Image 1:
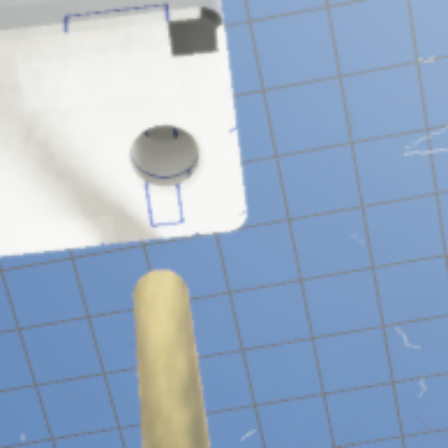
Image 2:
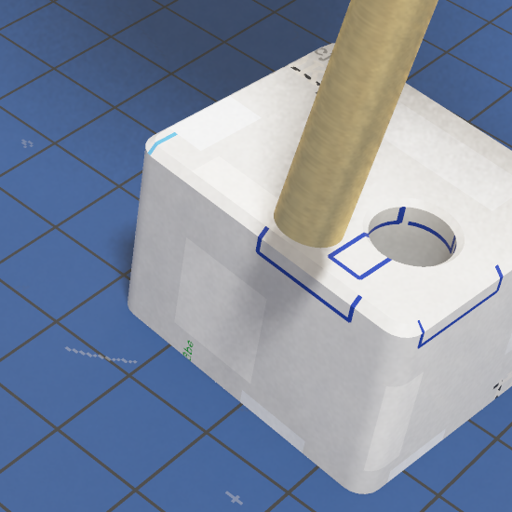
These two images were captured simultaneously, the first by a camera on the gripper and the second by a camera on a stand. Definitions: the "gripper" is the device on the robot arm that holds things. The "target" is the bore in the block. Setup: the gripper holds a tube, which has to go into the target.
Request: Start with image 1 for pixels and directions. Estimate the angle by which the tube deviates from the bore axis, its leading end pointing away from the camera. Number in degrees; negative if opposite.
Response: 8.3

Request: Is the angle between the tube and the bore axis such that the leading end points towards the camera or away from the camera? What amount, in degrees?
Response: Away, 8.3 degrees

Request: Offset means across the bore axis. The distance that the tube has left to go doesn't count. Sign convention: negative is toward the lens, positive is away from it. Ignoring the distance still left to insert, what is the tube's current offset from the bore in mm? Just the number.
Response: 18.1

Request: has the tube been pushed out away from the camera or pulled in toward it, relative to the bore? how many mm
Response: pushed out away from the camera, 18.1 mm

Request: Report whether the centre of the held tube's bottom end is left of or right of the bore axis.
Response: Left

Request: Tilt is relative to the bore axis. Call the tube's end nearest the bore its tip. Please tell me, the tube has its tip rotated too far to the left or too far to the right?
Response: Too far to the left.

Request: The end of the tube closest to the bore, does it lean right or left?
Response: It leans left.

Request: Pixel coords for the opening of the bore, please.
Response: (164, 158)

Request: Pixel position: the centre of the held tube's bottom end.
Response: (160, 295)

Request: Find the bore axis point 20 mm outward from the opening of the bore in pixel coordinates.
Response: (166, 236)

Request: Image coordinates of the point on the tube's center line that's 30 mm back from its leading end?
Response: (172, 413)

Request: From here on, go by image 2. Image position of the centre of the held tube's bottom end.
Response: (309, 223)

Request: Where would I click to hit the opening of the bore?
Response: (413, 231)

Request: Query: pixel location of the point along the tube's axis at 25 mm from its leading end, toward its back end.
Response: (378, 41)

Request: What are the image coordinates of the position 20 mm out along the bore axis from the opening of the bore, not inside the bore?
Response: (447, 101)

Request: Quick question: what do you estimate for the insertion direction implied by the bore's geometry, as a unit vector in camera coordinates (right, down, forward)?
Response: [-0.09, 0.76, 0.65]

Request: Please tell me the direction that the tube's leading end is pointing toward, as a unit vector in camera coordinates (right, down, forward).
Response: [-0.23, 0.77, 0.59]

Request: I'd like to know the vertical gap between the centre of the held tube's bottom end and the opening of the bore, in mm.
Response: 9.1 mm

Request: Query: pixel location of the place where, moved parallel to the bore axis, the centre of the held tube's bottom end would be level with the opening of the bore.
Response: (297, 281)

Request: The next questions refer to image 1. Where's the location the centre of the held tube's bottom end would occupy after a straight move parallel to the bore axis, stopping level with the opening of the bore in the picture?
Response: (160, 258)

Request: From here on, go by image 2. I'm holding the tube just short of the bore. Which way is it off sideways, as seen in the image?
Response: Left.

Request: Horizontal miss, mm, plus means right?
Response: -12.0 mm

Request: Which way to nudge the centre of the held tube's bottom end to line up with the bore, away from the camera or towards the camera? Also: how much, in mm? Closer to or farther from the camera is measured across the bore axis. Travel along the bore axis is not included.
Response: Away, 13.5 mm

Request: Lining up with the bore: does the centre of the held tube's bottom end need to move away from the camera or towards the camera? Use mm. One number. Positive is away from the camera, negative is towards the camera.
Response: 13.5
